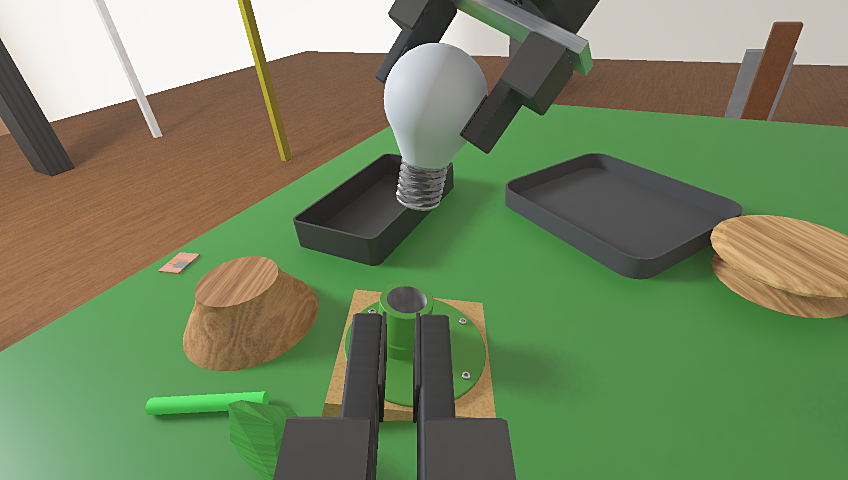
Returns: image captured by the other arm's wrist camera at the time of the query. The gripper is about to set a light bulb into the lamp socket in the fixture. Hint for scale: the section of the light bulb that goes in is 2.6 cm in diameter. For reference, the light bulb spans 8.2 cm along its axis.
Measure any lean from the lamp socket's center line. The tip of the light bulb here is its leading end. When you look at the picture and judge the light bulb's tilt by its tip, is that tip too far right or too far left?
The tip is too far left.
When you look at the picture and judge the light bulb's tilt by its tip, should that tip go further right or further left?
The tip should go further right.
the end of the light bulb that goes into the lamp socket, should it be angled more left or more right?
right
